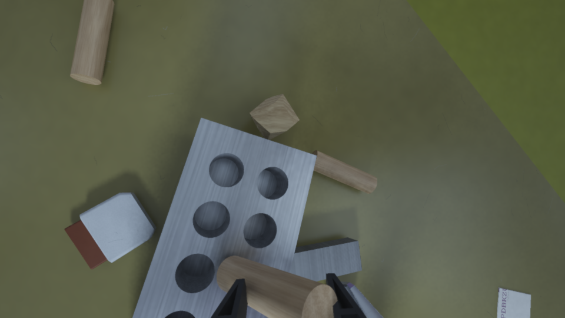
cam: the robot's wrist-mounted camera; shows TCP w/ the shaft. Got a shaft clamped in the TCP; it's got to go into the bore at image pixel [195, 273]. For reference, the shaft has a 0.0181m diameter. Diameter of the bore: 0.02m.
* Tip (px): (232, 273)
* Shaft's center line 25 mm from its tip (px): (257, 284)
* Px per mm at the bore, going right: 2.0
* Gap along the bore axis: 3.5 mm
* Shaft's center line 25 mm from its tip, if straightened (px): (237, 291)
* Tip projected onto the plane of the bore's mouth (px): (231, 271)
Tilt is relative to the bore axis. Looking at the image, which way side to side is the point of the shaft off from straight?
Left
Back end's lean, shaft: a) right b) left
a
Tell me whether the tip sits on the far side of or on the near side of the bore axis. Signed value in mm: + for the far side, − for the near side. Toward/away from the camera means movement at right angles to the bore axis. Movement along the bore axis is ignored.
3.3
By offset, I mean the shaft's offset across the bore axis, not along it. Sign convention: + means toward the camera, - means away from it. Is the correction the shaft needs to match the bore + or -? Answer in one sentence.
The correction is +.
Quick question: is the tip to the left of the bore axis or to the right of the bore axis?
Right
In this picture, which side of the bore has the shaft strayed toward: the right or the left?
It has strayed toward the right.
